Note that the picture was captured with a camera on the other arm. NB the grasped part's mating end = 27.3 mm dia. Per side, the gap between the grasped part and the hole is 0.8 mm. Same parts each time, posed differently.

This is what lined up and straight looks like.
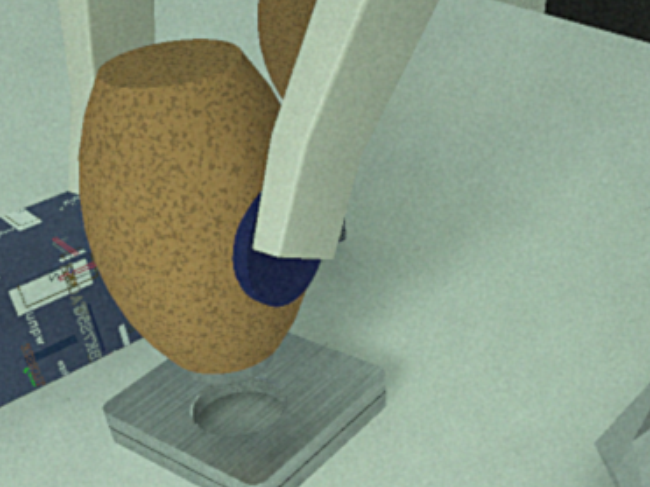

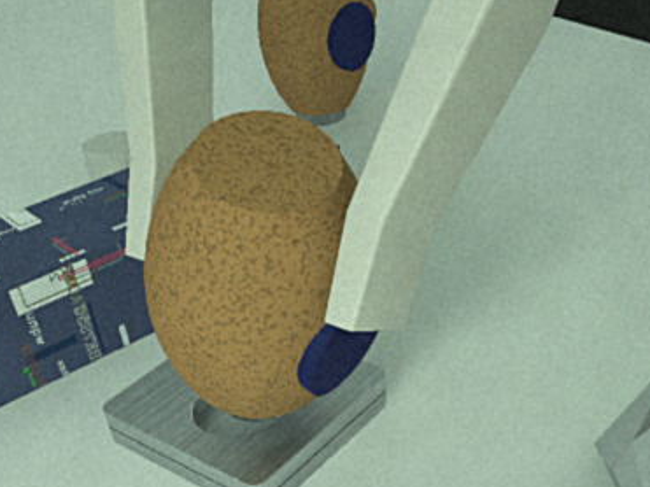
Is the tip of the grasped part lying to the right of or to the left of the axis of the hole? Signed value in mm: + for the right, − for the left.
5.8
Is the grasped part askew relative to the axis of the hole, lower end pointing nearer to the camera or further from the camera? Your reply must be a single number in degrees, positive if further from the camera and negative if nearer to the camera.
17.9
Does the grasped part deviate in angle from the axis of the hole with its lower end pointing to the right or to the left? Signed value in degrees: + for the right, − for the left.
-8.0
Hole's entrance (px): x=238, y=404

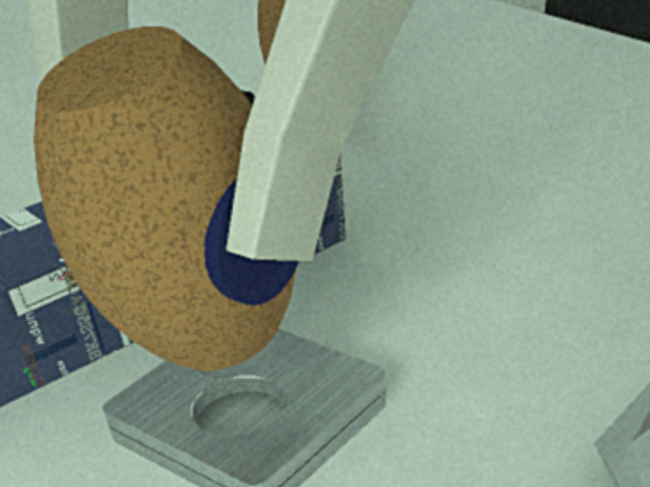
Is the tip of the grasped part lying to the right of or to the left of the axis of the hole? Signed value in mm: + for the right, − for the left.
1.7
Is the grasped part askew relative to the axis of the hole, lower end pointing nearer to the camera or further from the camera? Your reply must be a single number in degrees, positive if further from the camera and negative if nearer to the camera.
6.4
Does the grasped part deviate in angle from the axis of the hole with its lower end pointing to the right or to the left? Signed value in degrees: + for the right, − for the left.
10.4
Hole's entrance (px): x=238, y=404

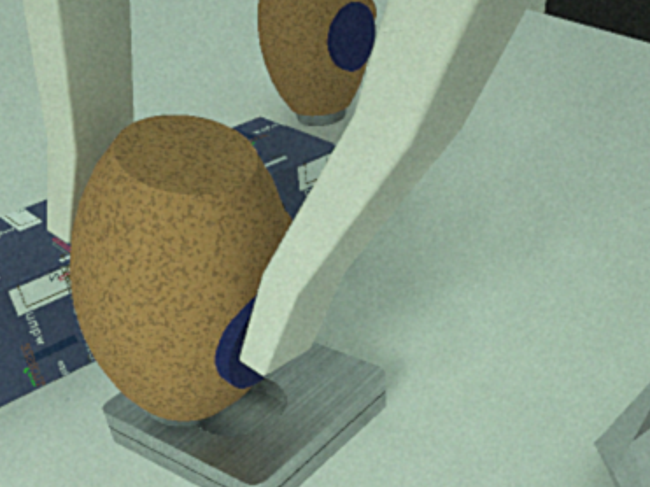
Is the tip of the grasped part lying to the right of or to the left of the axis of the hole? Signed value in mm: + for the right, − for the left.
-16.4
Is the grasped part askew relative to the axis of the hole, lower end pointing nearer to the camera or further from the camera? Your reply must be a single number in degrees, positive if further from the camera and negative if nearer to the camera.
11.6
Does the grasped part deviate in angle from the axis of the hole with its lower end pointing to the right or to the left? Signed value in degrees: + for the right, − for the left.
-11.4
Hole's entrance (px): x=238, y=404

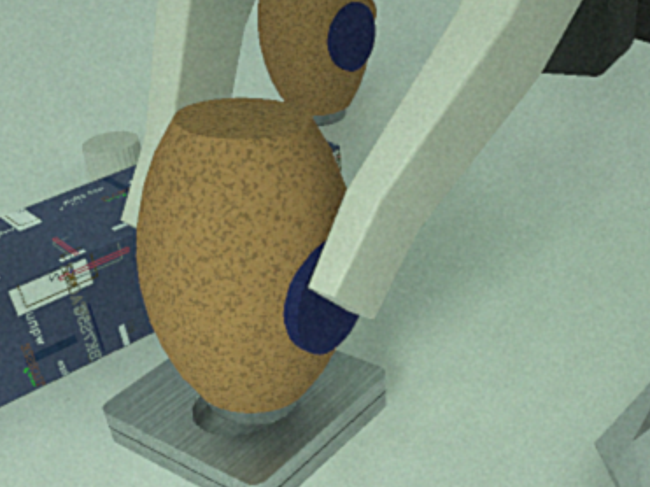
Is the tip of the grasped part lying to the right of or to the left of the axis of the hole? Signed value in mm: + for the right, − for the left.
4.6
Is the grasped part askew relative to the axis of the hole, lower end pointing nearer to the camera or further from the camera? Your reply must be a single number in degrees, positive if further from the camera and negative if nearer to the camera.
-2.4
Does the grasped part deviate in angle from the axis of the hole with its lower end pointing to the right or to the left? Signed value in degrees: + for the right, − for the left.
-7.1
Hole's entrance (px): x=238, y=404

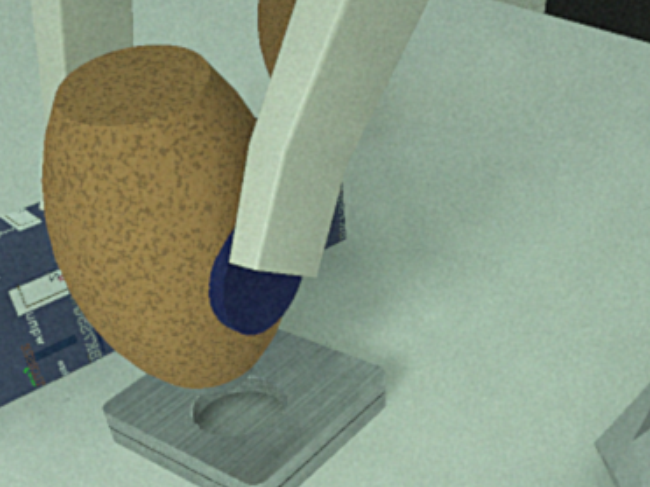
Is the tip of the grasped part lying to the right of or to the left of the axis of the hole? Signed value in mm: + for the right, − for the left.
-5.2
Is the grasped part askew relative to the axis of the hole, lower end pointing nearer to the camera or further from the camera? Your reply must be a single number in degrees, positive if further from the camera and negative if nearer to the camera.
8.8
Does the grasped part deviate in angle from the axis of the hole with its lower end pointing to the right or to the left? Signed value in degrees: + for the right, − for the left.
2.5
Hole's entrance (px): x=238, y=404
